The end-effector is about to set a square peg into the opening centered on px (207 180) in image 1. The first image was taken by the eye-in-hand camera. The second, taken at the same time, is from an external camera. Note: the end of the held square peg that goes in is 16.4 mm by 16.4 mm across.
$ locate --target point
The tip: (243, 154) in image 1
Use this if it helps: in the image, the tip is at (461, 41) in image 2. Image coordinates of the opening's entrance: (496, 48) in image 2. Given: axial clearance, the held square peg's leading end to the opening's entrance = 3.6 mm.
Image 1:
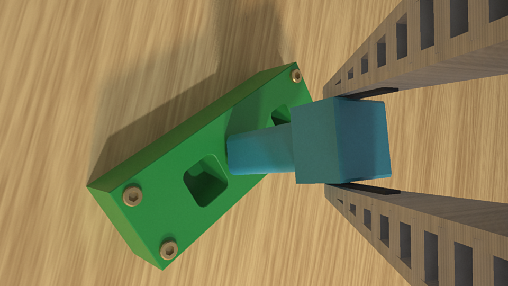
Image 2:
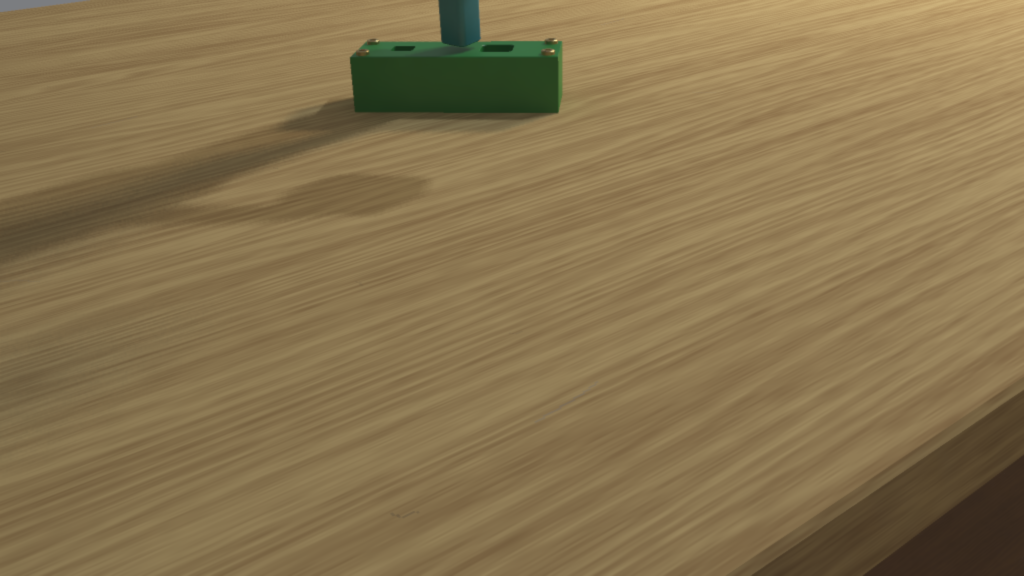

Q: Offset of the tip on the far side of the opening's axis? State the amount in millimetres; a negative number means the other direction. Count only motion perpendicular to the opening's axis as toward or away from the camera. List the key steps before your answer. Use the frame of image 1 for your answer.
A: Image 1: tip at (243, 154), opening at (207, 180)
Image 2: tip at (461, 41), opening at (496, 48)
Let g be the gap along the axis, d the offset away from image 1's camera, and s the offset downward in image 1
s ≈ -11.3 mm
In image 1 it looks 13.6 mm out along the axis: 0.53 g + 0.85 d + 0.06 s = 13.6
In image 2 it looks 4.0 mm out along the axis: 0.98 g + 0.15 d + 0.16 s = 4.0
Solving: g = 3.7 mm, d = 14.5 mm
Answer: 14.5
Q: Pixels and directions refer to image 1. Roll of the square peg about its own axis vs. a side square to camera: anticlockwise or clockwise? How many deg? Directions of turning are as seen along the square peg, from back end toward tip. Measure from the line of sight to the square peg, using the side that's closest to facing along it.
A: clockwise, 4°
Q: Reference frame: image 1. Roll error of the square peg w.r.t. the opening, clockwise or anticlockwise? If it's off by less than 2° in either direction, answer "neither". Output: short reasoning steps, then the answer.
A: Across its tip, its midline runs from (242, 136) to (244, 172)
Matched to the opening, that would run from (234, 139) to (252, 169)
So it's rolled about 31° clockwise
Answer: clockwise
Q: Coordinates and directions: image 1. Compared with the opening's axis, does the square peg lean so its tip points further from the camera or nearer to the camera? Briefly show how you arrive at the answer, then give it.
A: If it were straight, the square peg would be seen about 37° from end-on
It's seen about 35° from end-on
Its back end leans 37 - 35 = 2° nearer to the camera, so its tip points further from the camera
Answer: further
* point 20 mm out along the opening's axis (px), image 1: (236, 183)
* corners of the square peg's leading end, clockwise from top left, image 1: (226, 136), (256, 136), (259, 171), (229, 173)
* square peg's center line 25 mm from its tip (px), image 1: (282, 149)
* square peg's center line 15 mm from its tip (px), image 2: (459, 12)
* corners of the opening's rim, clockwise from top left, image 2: (482, 44), (514, 44), (511, 51), (478, 51)
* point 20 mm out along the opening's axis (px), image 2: (495, 8)
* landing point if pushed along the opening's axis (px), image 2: (461, 48)
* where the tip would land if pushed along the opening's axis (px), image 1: (238, 154)
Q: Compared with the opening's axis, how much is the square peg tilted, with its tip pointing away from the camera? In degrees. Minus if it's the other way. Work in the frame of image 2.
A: 5
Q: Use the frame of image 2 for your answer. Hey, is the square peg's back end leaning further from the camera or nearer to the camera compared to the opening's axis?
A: nearer
